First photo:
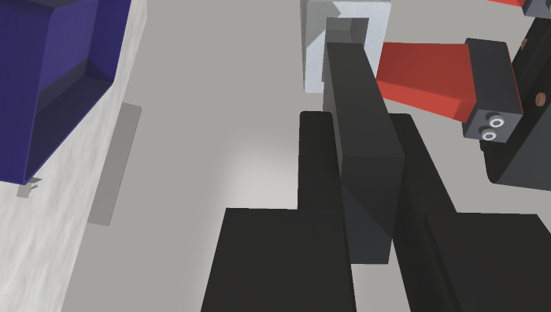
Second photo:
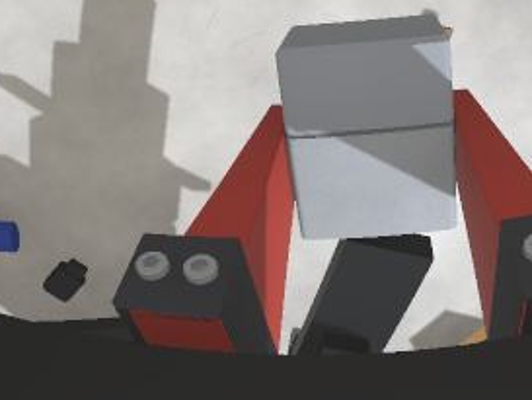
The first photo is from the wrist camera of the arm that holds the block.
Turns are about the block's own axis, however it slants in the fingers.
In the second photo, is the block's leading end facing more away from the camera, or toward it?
toward

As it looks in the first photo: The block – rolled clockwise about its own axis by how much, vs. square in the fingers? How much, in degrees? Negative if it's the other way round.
0
